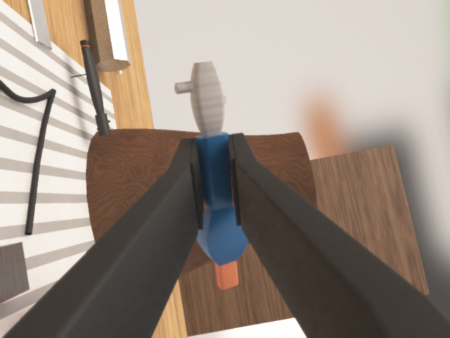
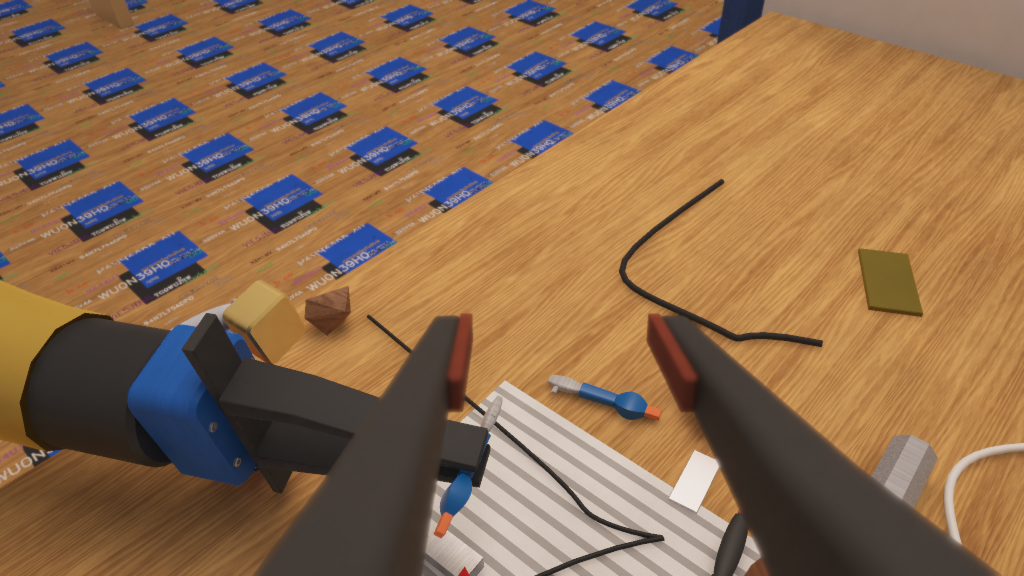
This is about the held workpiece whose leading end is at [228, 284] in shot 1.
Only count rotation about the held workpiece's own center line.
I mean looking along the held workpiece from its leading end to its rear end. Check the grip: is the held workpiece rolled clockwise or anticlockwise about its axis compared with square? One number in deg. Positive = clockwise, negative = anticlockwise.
+25
